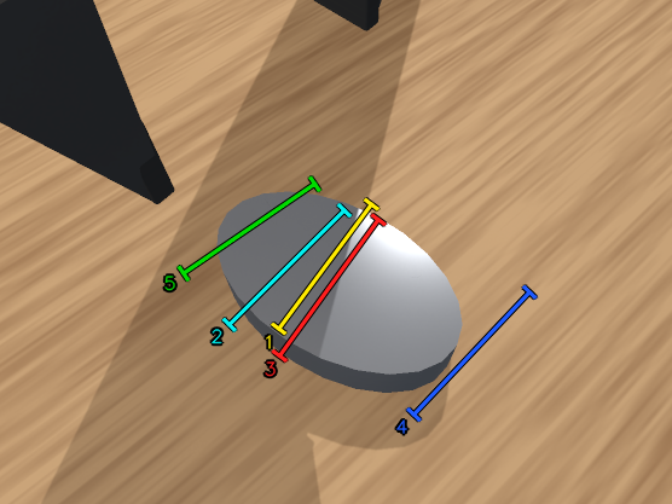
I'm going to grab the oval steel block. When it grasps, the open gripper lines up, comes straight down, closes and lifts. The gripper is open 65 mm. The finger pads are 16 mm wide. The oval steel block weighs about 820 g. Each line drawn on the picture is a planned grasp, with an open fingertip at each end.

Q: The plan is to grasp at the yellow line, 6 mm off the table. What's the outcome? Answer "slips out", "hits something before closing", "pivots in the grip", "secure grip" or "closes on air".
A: hits something before closing
